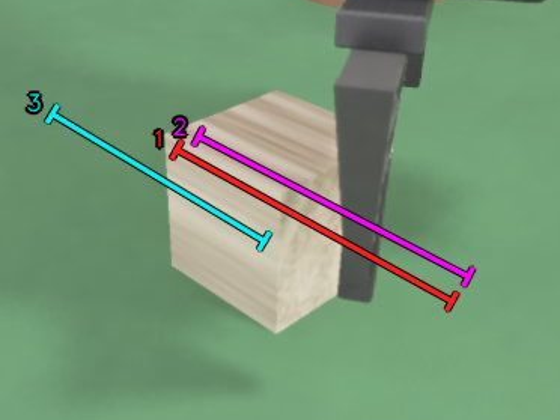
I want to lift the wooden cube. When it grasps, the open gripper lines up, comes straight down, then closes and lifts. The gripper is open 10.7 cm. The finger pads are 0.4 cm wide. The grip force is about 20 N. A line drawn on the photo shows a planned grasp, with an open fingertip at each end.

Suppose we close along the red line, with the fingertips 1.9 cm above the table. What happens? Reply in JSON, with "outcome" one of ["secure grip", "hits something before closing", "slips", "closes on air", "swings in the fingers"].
{"outcome": "secure grip"}
